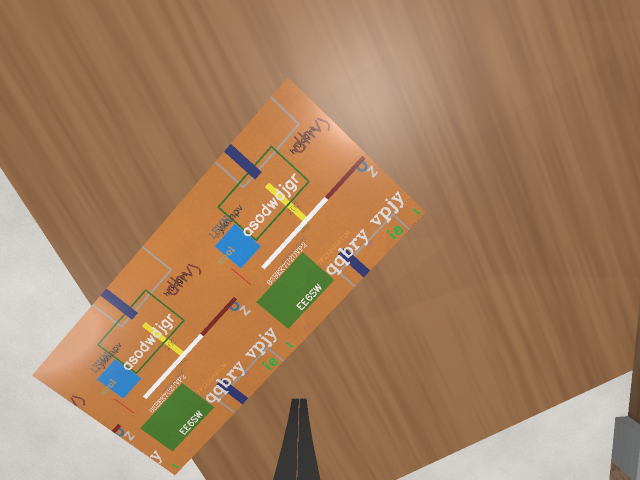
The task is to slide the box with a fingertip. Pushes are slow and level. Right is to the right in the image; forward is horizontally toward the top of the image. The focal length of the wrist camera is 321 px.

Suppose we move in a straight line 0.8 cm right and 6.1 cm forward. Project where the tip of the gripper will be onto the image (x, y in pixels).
(322, 232)

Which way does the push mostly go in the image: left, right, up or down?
up

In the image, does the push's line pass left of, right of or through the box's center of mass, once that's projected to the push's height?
Right of it

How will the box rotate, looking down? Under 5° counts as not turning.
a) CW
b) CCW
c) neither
b
